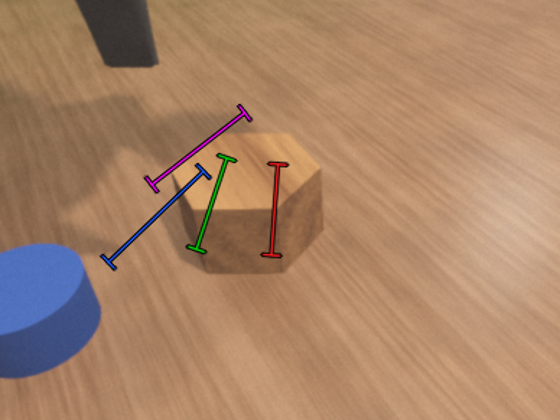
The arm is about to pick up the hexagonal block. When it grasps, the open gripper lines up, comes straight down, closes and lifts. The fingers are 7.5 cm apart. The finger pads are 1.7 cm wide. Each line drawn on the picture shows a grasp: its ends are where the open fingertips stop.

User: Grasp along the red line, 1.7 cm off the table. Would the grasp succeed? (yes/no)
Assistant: yes
